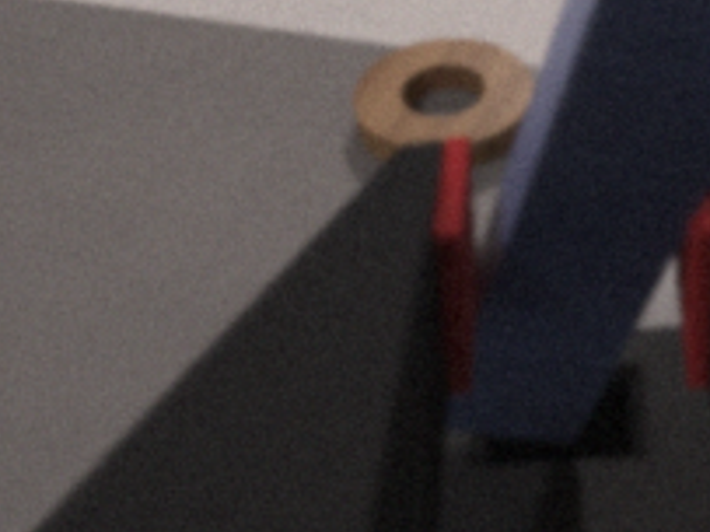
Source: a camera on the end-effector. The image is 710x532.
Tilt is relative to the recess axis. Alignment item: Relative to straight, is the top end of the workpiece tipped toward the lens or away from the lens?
The top end is tipped 15° toward the lens.
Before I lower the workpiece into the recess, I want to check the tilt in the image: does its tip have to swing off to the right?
Yes
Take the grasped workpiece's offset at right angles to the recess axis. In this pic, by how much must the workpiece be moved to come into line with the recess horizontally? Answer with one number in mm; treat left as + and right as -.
-5 mm
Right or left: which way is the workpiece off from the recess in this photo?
It's off to the left.
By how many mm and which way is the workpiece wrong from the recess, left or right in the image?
5 mm left
